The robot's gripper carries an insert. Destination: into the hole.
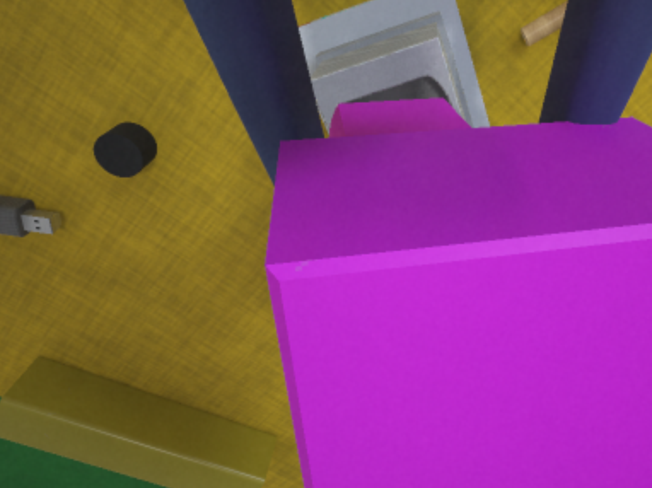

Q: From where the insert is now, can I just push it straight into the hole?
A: No. Tilt the insert's back end 10.9° left and 5.0° away from the camera, pivoting on its tip. Roll it 17.9° counterclockwise, as seen from its back end. Move the insert 4 mm away from the camera. Then push it straight in.
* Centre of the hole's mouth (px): (395, 124)
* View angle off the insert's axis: 19.3°
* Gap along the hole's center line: 23 mm
